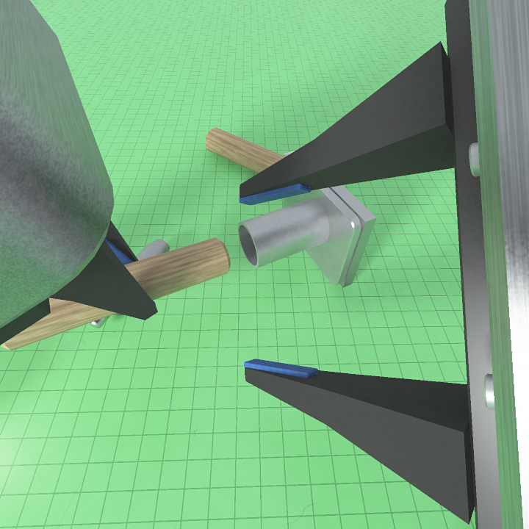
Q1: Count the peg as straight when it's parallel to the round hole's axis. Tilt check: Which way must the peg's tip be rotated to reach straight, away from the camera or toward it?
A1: The tip must be rotated 7° toward the camera.
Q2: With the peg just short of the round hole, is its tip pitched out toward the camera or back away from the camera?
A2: Back away from the camera
